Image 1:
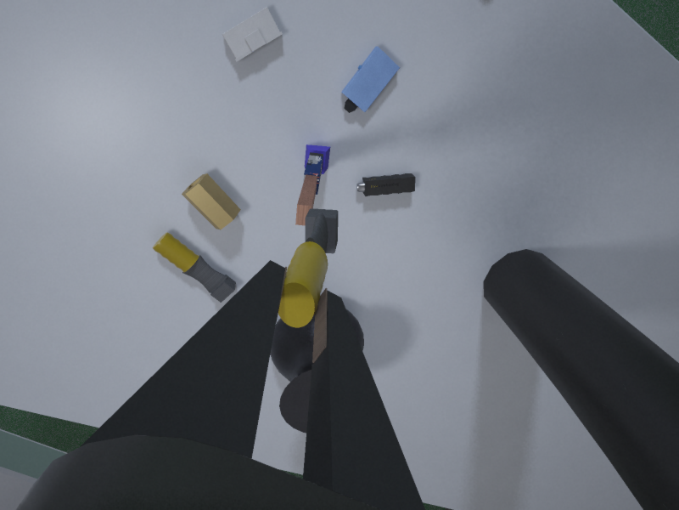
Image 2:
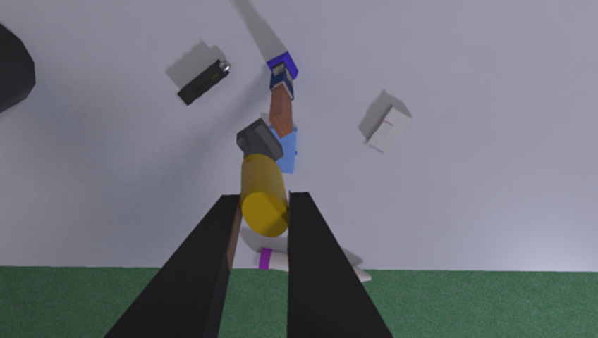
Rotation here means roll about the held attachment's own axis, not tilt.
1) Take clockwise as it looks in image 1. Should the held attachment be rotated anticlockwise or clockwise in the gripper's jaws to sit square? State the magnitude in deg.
31° clockwise
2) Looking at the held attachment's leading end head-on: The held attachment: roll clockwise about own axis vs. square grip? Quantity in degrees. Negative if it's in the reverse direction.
+31
